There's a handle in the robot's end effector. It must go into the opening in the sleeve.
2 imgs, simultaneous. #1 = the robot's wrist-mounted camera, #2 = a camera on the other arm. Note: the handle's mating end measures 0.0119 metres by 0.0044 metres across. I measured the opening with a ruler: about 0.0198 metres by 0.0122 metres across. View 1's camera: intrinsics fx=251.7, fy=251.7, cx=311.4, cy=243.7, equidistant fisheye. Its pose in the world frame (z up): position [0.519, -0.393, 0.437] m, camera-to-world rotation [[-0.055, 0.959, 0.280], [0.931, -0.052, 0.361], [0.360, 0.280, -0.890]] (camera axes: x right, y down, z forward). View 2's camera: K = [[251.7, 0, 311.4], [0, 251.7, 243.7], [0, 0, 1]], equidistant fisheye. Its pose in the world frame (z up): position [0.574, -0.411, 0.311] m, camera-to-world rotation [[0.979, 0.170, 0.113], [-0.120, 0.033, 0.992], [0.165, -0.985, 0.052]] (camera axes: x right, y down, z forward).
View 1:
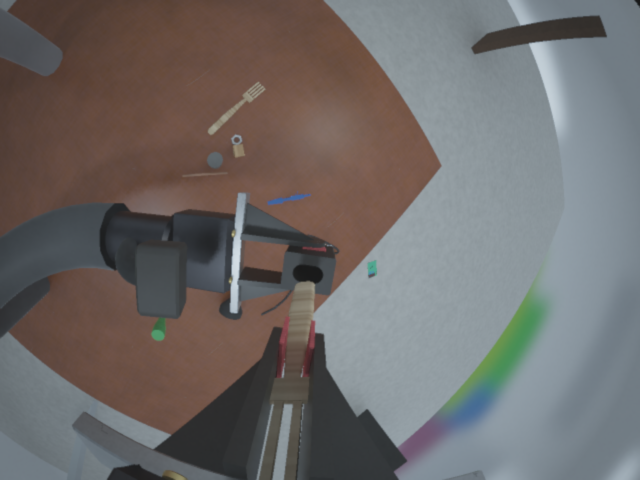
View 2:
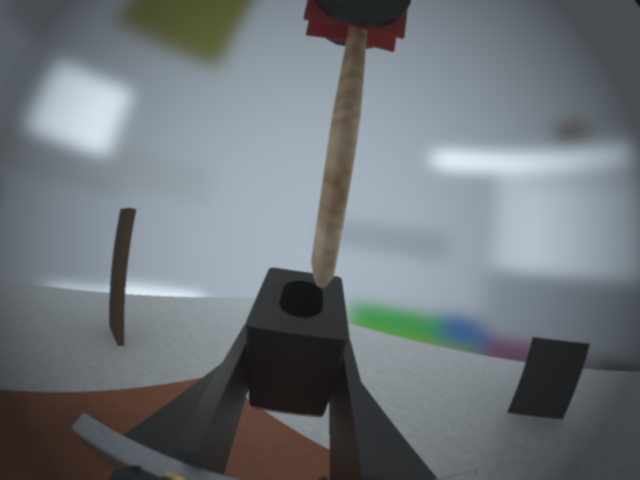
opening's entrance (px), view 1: (307, 274)
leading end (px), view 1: (305, 283)
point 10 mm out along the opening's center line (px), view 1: (307, 279)
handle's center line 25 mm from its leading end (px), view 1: (302, 300)
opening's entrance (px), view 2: (302, 297)
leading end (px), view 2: (319, 281)
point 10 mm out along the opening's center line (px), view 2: (306, 266)
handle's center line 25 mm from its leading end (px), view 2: (334, 190)
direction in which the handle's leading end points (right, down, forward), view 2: [-0.13, 0.93, 0.34]
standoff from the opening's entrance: 6.5 mm
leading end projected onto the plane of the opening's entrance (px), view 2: (316, 300)
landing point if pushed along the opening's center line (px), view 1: (305, 280)

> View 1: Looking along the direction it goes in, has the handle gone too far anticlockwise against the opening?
Yes

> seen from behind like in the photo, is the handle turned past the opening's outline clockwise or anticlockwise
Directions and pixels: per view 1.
anticlockwise

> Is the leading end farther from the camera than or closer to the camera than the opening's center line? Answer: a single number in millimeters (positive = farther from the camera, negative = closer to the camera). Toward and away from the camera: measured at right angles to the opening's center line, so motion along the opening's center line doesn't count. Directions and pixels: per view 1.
+4.2

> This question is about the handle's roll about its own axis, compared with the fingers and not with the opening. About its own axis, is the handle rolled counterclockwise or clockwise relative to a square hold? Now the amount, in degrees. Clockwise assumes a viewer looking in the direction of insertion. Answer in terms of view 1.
14° counterclockwise

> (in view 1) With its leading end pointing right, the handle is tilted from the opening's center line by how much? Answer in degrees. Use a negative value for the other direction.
0

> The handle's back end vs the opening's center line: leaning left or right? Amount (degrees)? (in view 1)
0°

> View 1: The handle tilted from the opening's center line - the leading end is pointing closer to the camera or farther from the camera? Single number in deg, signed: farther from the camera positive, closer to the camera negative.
0

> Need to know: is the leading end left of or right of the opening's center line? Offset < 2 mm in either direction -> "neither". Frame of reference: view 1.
neither
